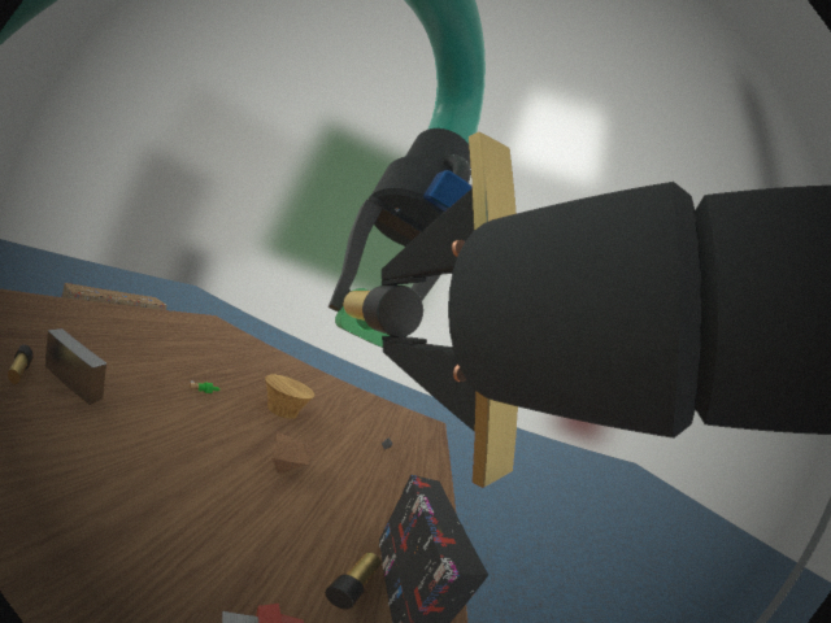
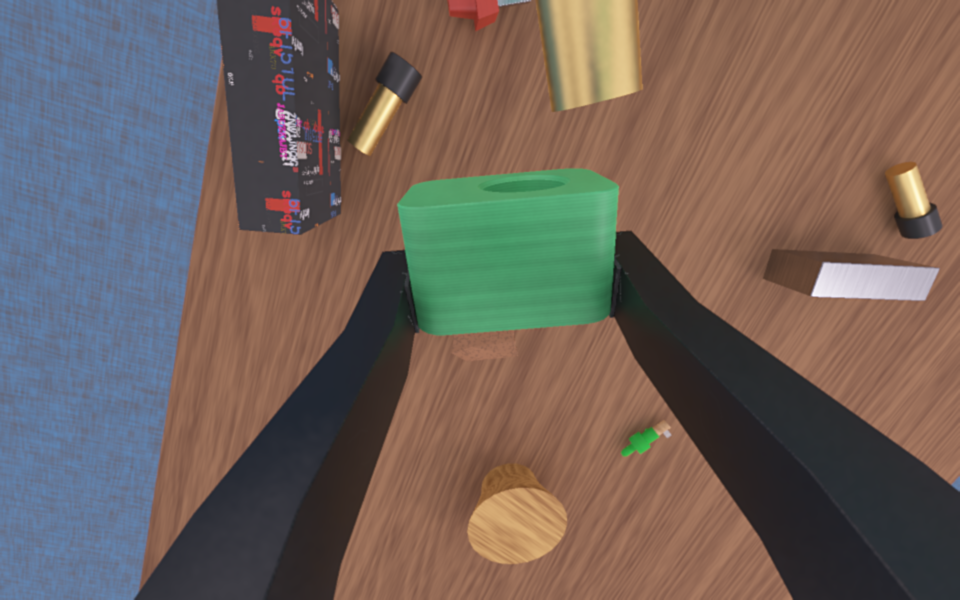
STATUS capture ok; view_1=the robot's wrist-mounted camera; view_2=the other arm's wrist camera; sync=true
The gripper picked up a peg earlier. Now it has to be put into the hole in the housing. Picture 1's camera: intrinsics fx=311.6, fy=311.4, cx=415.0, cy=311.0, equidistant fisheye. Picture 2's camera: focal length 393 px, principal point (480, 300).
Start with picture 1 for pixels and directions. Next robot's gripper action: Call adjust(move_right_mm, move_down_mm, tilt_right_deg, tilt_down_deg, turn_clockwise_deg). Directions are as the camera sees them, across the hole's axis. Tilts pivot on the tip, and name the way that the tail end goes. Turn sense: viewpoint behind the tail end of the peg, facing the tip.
adjust(12.2, 8.4, -7, -5, 0)
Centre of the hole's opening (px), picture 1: (369, 316)
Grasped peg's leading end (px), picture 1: (356, 304)
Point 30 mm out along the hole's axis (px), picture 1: (381, 317)
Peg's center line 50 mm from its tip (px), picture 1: (390, 309)
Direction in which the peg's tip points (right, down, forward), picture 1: [-0.50, -0.08, 0.86]
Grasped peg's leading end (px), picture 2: (595, 100)
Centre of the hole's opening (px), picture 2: (523, 182)
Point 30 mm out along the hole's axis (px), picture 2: (517, 19)
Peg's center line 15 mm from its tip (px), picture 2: (586, 11)
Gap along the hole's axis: 15.0 mm
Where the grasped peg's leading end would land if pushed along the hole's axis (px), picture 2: (592, 178)
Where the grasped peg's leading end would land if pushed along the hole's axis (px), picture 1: (352, 304)
